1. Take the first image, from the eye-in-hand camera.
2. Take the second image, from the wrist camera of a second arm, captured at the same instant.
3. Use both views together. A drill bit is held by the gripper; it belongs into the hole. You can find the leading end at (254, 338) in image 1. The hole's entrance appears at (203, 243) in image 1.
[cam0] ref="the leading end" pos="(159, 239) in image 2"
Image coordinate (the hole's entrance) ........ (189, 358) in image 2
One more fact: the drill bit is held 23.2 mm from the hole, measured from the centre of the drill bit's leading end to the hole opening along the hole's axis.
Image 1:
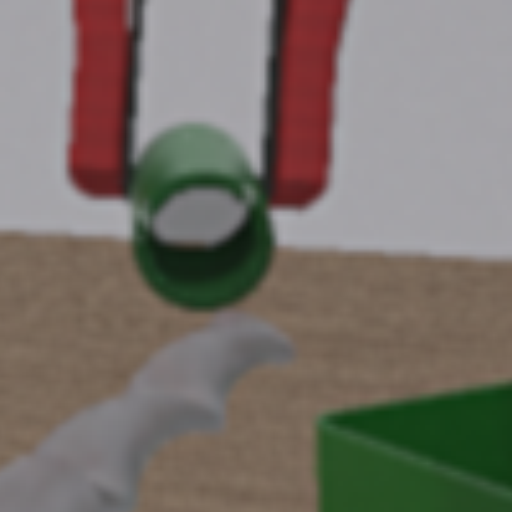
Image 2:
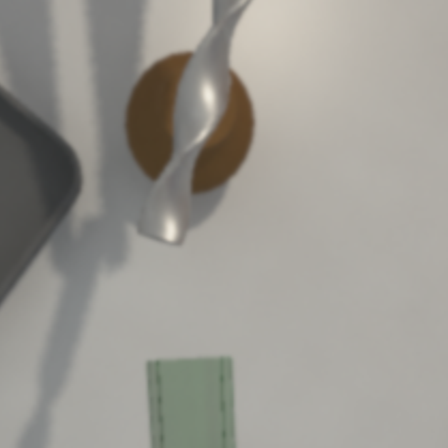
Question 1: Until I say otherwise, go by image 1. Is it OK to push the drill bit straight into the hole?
Not yet. Tilt the drill bit's rear end 21 deg right, pivoting on its leading end. Move the drill bit 4.5 mm left and 5.2 mm up in the image. Then guide it straight in.
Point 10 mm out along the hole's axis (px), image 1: (207, 261)
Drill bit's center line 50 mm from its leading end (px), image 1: (76, 487)
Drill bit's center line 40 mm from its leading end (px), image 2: (223, 28)
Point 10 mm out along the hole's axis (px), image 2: (186, 305)
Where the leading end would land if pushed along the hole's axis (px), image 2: (165, 359)
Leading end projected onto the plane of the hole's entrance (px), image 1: (241, 287)
